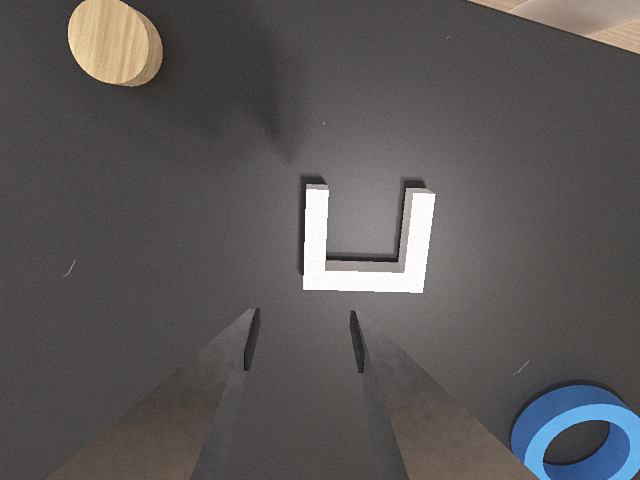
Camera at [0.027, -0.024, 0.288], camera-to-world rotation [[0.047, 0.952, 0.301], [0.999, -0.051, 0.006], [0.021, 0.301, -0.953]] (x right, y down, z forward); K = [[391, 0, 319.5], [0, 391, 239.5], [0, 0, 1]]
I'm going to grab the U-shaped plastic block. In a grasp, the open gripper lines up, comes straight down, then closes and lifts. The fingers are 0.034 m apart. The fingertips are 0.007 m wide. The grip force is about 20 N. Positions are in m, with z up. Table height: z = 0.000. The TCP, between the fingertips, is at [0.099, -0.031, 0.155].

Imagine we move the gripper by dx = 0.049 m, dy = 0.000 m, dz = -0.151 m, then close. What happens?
A finger hits the U-shaped plastic block on the way in.
